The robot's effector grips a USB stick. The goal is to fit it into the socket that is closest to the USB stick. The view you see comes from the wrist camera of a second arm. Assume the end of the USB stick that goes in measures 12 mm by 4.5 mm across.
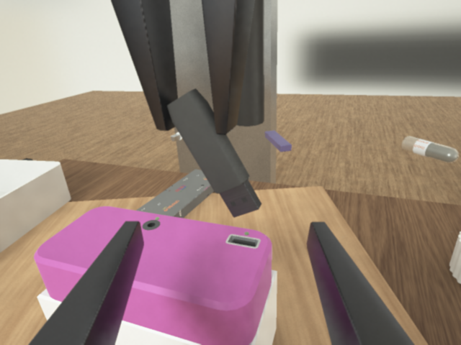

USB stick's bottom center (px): x=247, y=211
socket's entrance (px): x=243, y=241
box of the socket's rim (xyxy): [227, 235, 258, 247]
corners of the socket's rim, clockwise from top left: x=231, y=235, x=258, y=240, x=255, y=247, x=227, y=242
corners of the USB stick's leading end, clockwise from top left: x=237, y=212, x=262, y=203, x=259, y=209, x=233, y=218
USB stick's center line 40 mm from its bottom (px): x=195, y=121
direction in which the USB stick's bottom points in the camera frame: [0.49, 0.85, 0.21]
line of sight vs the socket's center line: 52 deg
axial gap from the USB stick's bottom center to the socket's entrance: 17 mm
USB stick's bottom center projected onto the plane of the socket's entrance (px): x=248, y=246
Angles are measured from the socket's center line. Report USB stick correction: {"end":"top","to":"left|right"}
{"end":"top","to":"right"}
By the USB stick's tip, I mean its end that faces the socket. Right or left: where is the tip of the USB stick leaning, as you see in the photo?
right
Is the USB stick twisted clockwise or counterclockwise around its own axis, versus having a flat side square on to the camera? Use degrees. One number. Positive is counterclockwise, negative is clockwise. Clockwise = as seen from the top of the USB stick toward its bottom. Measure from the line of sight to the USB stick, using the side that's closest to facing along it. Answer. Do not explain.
-31
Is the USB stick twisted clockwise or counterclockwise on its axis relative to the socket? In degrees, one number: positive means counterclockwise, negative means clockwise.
-1
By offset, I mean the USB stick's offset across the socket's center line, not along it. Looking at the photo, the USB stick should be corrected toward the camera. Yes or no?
No
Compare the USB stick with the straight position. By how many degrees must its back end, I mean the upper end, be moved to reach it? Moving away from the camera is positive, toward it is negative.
-10°
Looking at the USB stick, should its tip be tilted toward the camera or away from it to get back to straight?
away
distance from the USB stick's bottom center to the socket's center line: 4 mm
